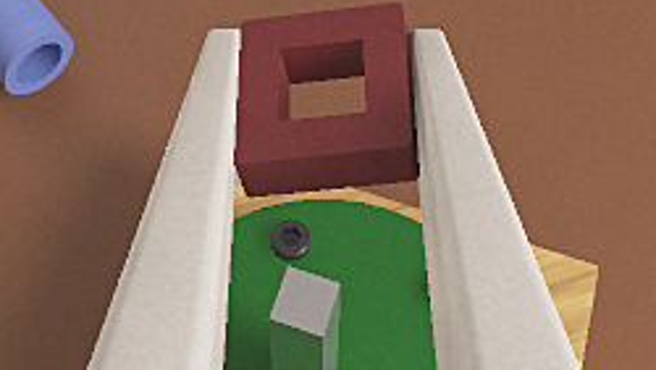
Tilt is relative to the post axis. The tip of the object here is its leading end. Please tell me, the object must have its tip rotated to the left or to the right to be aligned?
To the left.
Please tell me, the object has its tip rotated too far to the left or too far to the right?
Too far to the right.
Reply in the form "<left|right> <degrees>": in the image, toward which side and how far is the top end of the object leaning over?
left 11
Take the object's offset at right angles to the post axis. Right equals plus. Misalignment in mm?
3 mm
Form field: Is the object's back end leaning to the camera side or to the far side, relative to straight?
The back end leans 4° to the far side.
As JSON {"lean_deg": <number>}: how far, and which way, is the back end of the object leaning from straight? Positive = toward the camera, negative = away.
{"lean_deg": -4}
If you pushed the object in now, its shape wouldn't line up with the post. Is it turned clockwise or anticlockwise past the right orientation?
It's turned anticlockwise past it.
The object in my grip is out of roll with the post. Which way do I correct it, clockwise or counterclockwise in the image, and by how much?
Clockwise, by 19°.
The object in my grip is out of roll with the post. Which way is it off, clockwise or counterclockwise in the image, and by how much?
Counterclockwise, by 19°.
